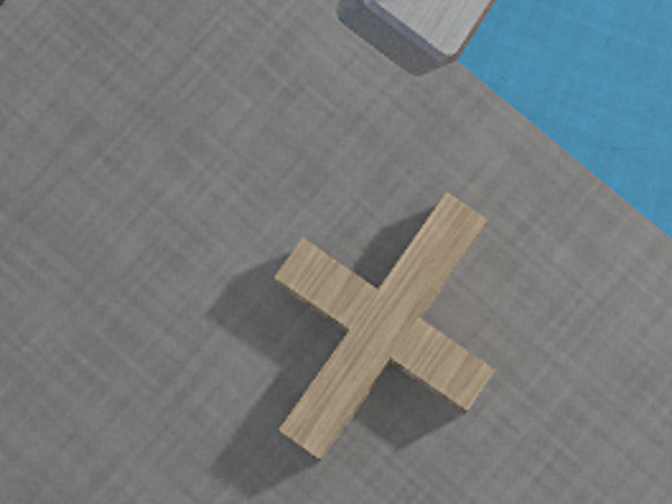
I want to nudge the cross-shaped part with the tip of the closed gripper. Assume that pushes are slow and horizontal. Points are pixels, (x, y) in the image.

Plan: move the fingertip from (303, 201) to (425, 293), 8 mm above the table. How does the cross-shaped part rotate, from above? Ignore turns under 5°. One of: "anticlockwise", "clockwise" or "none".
clockwise
